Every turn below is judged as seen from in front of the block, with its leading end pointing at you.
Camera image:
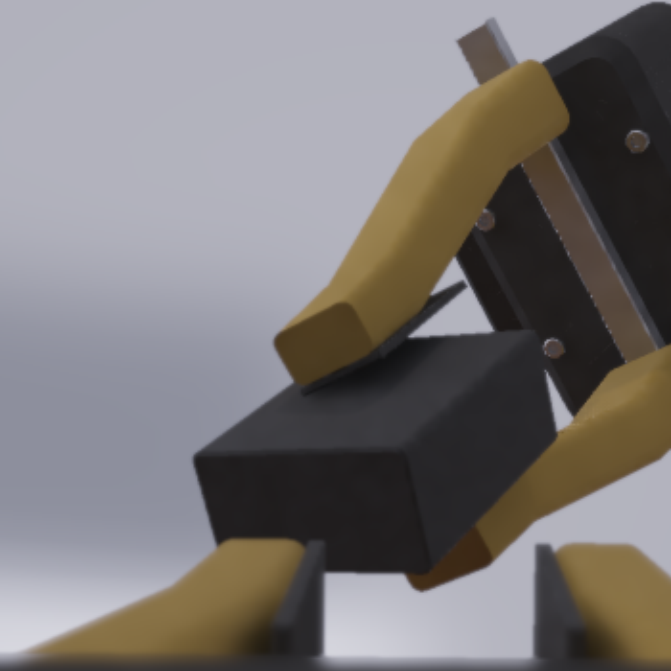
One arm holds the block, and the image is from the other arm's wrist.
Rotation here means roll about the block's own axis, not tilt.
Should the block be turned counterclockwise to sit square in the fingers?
yes
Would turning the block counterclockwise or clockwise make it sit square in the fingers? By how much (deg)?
counterclockwise, 19°
